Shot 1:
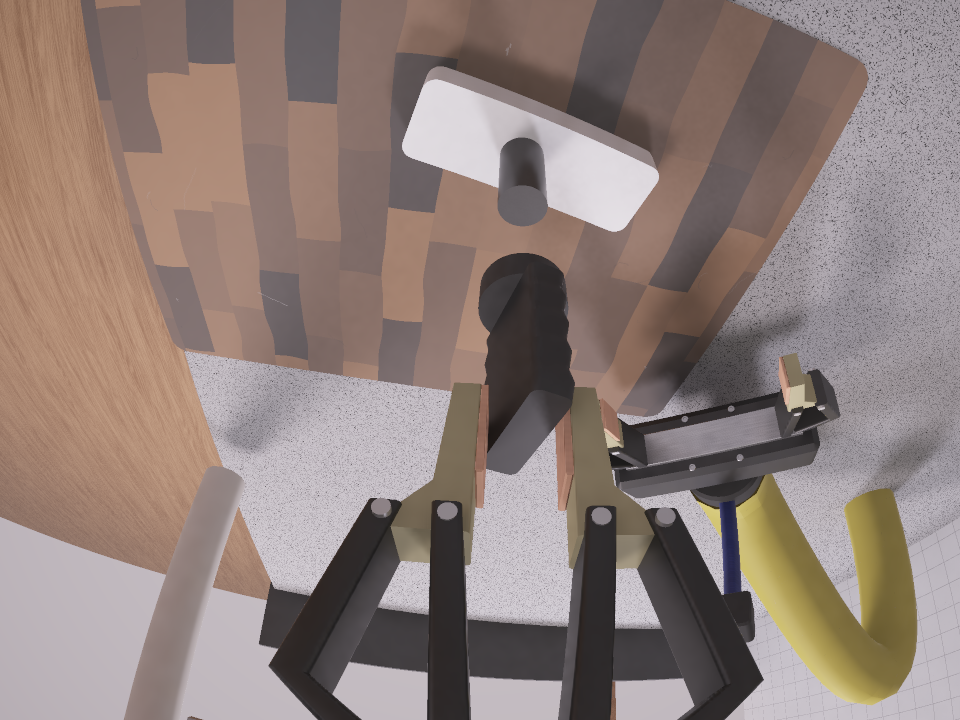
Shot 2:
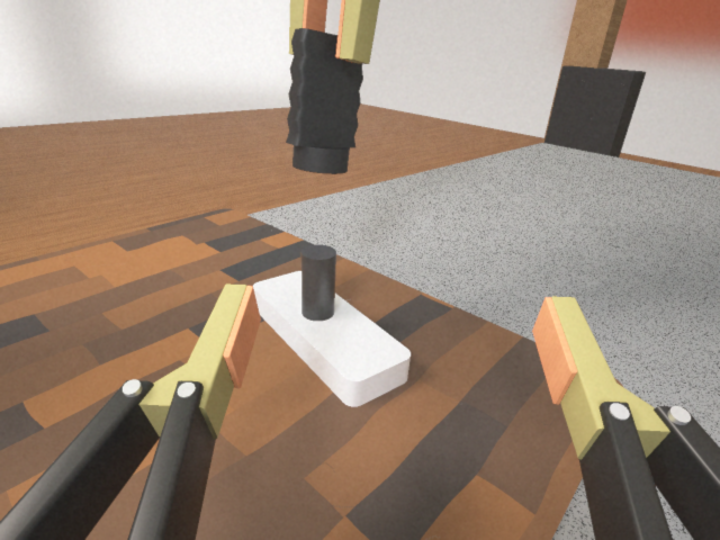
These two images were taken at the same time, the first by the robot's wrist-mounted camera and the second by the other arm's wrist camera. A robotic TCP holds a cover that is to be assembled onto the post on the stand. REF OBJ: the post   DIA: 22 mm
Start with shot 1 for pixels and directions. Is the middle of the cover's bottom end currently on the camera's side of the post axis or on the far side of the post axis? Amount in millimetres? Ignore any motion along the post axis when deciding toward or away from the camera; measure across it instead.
0.0 mm
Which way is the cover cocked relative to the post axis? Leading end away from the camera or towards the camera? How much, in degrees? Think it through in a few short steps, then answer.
Leading end at [523, 288]
50 mm back along its center line: [523, 388]
If it were straight, that would be at [522, 401]
The difference has a component of 11.9 px towards the camera
At about 1.93 px/mm, that's 11.9 / 1.93 = 6.2 mm
Its back end leans asin(6.2 / 50) = 7° that way, so its leading end points away from the camera
Answer: 7 degrees away
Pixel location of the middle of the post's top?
[522, 206]
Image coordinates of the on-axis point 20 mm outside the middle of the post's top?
[522, 234]
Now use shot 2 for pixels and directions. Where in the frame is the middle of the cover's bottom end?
[319, 168]
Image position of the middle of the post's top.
[318, 251]
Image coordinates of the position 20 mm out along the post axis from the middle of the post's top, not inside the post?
[319, 221]
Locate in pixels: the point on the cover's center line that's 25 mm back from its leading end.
[323, 122]
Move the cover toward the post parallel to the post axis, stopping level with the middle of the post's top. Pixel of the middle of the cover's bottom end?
[318, 251]
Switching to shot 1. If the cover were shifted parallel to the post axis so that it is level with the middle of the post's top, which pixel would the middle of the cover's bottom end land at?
[522, 206]
